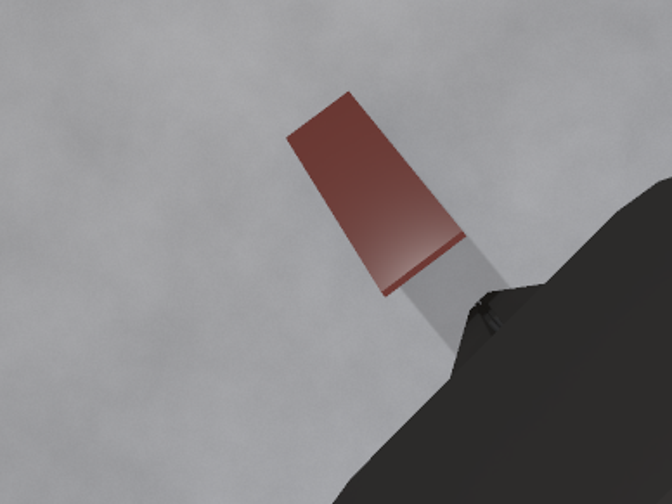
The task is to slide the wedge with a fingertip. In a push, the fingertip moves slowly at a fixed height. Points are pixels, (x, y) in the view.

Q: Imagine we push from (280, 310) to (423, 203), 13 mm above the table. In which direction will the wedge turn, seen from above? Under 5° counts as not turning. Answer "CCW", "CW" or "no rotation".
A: CCW

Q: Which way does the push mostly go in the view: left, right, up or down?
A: right
